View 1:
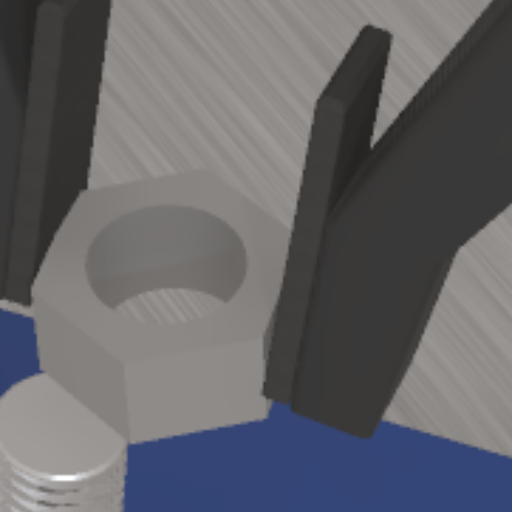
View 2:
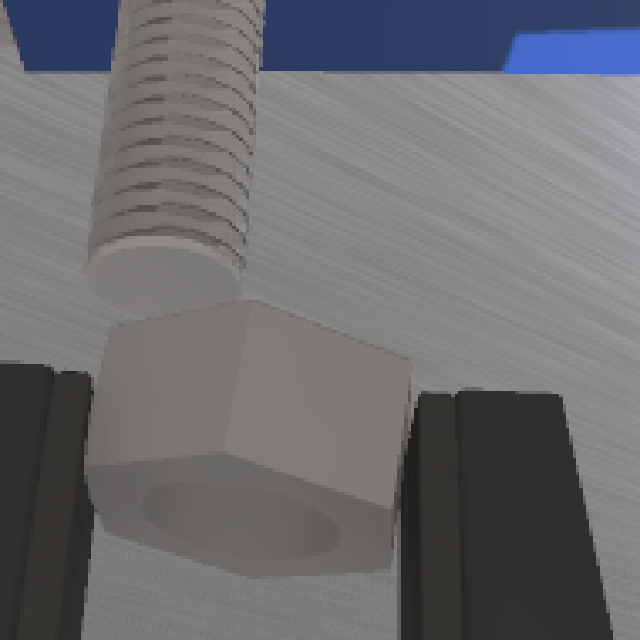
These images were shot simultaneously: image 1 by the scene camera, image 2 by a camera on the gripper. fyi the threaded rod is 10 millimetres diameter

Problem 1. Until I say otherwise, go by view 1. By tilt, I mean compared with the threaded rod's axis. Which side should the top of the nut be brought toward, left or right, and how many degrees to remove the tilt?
Right, 6°

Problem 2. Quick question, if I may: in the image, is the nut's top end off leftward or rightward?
It is off 6° leftward.

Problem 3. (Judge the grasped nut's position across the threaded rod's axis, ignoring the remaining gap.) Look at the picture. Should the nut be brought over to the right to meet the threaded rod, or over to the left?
left

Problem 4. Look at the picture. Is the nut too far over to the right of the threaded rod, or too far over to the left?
right

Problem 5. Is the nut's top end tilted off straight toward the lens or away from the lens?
Away from the lens, 2 degrees.

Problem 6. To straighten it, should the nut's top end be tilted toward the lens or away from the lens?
Toward the lens, 2 degrees.

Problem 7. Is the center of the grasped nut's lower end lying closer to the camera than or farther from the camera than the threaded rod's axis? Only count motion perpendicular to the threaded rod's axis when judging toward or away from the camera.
Farther
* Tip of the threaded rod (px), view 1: [60, 423]
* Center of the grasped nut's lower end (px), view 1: [172, 346]
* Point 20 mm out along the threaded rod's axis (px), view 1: [70, 239]
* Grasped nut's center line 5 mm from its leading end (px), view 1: [168, 298]
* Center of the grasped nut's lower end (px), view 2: [265, 379]
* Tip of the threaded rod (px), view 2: [163, 284]
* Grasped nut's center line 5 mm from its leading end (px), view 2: [250, 462]
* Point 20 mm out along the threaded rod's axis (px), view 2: [135, 606]
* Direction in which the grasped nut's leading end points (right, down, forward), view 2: [0.15, -0.85, 0.50]
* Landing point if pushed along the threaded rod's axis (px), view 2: [272, 257]
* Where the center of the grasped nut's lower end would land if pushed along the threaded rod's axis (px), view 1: [165, 415]

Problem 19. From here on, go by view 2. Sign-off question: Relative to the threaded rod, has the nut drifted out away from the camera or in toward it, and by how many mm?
In toward the camera, 4.2 mm

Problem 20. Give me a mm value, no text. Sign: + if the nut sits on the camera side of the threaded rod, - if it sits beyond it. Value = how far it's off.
4.2
